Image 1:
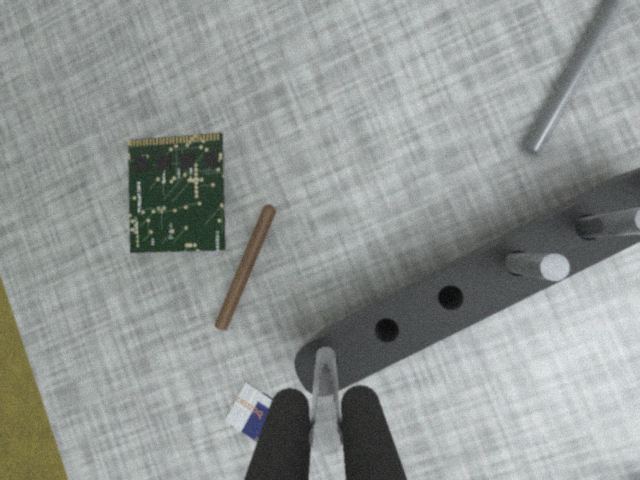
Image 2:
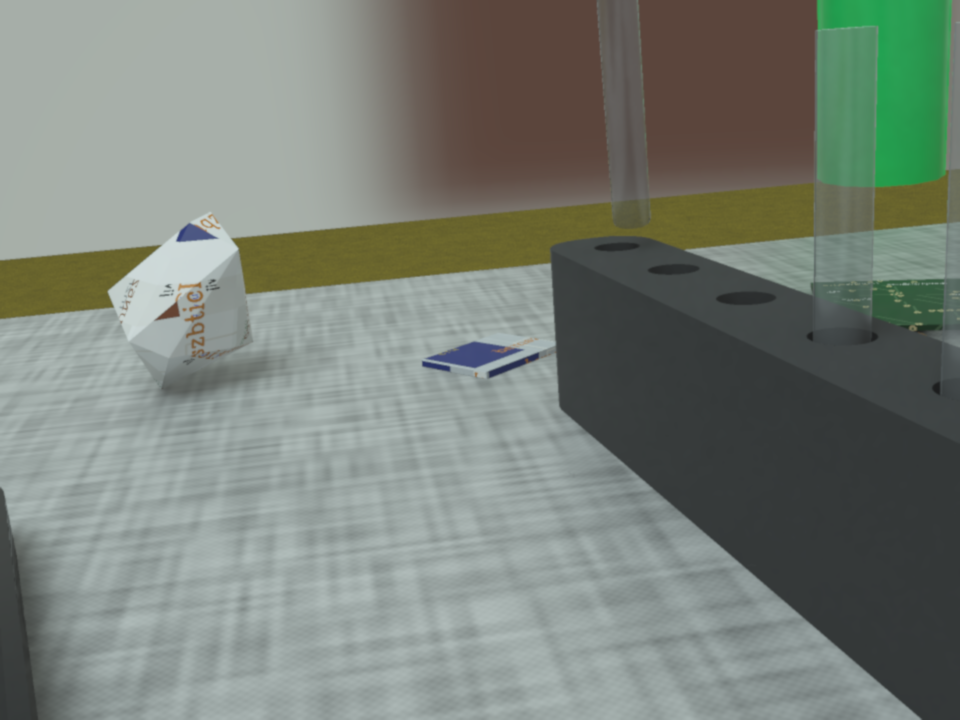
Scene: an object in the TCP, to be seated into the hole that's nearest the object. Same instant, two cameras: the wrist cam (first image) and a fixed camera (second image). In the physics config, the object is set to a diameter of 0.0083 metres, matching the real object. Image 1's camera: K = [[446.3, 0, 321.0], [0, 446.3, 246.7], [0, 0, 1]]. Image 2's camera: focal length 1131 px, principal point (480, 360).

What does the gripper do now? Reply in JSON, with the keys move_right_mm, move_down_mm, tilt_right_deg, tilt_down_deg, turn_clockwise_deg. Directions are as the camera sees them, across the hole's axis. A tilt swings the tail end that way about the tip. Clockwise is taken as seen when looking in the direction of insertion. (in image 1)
{"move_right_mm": -1.0, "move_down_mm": 3.6, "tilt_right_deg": -10, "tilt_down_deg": 0, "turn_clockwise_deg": 0}
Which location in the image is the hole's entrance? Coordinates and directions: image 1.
(325, 361)
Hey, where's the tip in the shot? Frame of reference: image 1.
(325, 356)
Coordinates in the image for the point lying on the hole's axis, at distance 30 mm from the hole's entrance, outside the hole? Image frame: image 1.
(311, 381)
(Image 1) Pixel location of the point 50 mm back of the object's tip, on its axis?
(325, 395)
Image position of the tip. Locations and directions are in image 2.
(632, 223)
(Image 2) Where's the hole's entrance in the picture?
(617, 246)
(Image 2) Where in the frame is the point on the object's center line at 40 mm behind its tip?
(619, 39)
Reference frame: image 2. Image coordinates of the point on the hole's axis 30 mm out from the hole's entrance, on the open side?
(611, 110)
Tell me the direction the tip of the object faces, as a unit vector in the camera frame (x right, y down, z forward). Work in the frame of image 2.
[0.12, 0.90, 0.43]
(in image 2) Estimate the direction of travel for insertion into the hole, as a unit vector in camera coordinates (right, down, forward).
[0.07, 0.96, 0.27]
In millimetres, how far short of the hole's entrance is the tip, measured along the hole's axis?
5.4 mm
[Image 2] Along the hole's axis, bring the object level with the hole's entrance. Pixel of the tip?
(632, 247)
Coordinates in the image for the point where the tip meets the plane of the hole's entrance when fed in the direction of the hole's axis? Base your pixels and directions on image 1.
(327, 353)
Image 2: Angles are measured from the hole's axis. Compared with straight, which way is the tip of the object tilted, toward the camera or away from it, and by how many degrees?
Away from the camera, 9.8°
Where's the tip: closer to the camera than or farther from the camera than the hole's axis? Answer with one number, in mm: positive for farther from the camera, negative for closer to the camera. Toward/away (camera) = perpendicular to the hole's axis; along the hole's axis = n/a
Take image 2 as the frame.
-1.4
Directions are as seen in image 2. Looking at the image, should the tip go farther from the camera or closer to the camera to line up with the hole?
Farther
